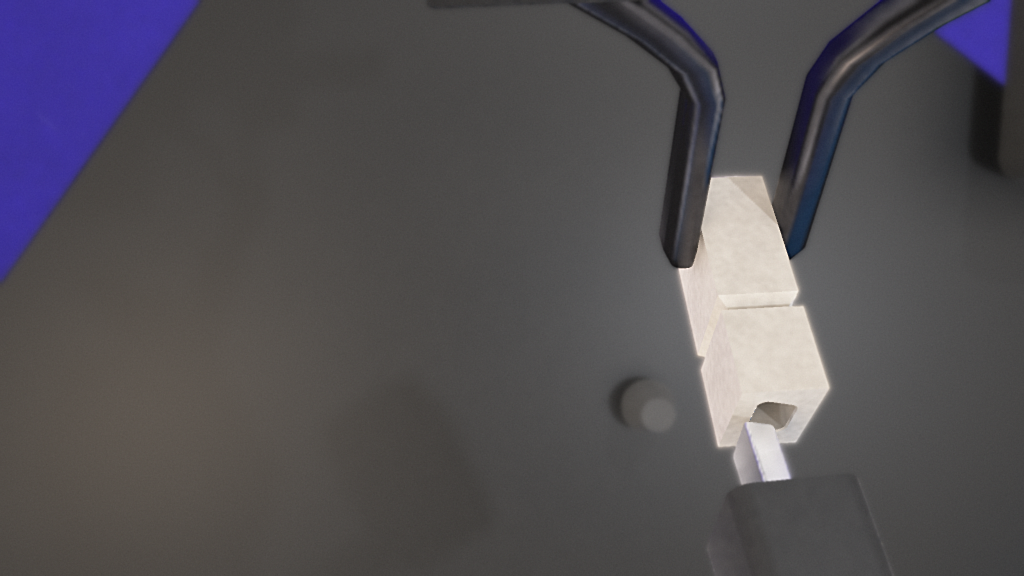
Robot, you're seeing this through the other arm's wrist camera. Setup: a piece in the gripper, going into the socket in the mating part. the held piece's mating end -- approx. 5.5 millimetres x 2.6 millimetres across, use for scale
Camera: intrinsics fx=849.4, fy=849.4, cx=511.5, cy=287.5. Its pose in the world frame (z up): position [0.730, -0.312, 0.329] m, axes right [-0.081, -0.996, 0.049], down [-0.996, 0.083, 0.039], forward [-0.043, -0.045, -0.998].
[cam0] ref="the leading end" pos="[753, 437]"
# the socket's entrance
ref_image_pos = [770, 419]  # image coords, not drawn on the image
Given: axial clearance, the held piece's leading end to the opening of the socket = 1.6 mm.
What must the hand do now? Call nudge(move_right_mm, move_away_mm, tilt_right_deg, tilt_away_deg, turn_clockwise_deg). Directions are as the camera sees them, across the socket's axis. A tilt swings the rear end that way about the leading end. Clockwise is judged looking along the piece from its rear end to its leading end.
nudge(1.7, 0.7, -4, 4, 0)
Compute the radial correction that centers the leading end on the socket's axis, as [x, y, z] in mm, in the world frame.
[-0.1, -1.8, 0.0]
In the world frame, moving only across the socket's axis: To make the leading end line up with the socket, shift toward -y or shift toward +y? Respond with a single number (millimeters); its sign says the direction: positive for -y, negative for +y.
+2
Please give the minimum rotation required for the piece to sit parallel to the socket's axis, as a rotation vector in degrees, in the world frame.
[-2, -5, -2]
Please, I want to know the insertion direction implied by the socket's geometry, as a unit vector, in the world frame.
[0.79, -0.03, -0.61]
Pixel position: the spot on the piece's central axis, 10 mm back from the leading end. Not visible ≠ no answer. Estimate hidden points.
[792, 555]
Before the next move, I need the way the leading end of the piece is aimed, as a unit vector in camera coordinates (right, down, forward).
[-0.10, -0.75, 0.65]
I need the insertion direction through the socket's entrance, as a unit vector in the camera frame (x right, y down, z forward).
[-0.06, -0.81, 0.58]
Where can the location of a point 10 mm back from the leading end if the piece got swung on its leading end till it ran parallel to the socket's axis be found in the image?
[784, 560]
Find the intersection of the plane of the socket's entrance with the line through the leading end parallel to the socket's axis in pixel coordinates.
[748, 420]
